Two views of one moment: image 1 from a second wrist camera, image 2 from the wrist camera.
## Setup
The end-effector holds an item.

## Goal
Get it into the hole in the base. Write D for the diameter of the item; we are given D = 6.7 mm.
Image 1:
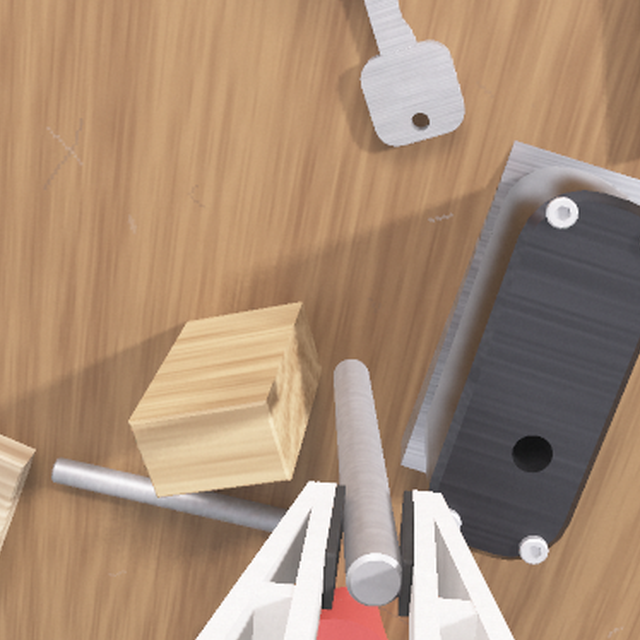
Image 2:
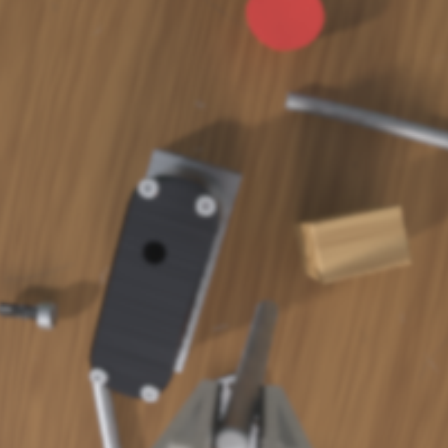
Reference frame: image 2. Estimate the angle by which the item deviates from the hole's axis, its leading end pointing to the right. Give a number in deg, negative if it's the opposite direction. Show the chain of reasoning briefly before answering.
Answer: Leading end at [267, 309]
50 mm back along its center line: [248, 383]
If it were straight, that would be at [269, 379]
The difference has a component of 18.0 px to the left
At about 4.38 px/mm, that's 18.0 / 4.38 = 4.1 mm
Its tail end leans asin(4.1 / 50) = 5° that way, so its leading end points to the right
So: 5
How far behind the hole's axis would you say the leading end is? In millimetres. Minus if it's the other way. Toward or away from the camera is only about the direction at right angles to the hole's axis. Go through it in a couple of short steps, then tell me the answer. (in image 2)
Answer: Image 2: leading end at [267, 309], hole at [154, 252]
Image 1: leading end at [351, 375], hole at [532, 454]
Let g be the gap along the axis, d the offset away from image 2's camera, and s the offset to the right in image 2
s ≈ 38.2 mm
In image 2 it looks -7.4 mm out along the axis: 0.28 g + 0.89 d - 0.35 s = -7.4
In image 1 it looks -22.6 mm out along the axis: 0.42 g - 0.75 d - 0.52 s = -22.6
Solving: g = 3.5 mm, d = 5.6 mm
So: 5.6
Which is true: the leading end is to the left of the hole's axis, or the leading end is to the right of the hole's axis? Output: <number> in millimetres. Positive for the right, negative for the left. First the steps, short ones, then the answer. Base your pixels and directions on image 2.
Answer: Leading end at [267, 309], hole at [154, 252]
Gap along the axis ≈ 3.2 mm
Pushed straight in, it lands at [267, 306]
Its miss has a component of 124.7 px to the right
Scale that way ≈ 3.27 px/mm
Offset = 124.7 / 3.27 = 38.1 mm
So: 38.1
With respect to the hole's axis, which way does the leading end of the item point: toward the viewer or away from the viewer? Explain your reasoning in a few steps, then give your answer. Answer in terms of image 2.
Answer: Leading end at [267, 309]
50 mm back along its center line: [248, 383]
If it were straight, that would be at [269, 379]
The difference has a component of 10.4 px away from the viewer
At about 4.03 px/mm, that's 10.4 / 4.03 = 2.6 mm
Its tail end leans asin(2.6 / 50) = 3° that way, so its leading end points toward the viewer
So: Toward
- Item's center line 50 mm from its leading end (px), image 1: [364, 485]
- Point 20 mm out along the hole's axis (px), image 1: [546, 501]
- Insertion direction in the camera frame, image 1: [0.06, -0.25, 0.96]
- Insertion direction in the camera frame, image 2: [0.06, -0.25, 0.97]
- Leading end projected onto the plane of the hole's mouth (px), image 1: [352, 369]
